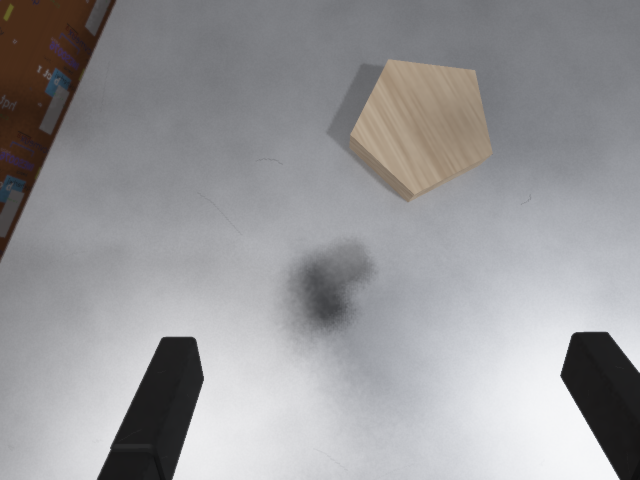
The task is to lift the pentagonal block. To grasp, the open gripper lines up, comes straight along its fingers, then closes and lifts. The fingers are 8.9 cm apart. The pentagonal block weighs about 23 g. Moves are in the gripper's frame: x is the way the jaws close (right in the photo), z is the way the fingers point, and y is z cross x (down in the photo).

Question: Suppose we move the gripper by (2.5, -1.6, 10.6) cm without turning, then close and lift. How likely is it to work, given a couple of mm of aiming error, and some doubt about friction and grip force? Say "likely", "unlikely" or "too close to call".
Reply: likely

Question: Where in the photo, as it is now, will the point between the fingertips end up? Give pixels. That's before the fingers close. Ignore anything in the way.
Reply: (418, 152)

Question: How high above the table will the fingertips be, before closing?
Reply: 0.9 cm

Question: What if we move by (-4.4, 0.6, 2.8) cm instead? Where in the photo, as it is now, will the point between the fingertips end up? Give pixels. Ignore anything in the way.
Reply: (226, 310)

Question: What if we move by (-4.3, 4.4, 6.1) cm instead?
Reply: (256, 334)
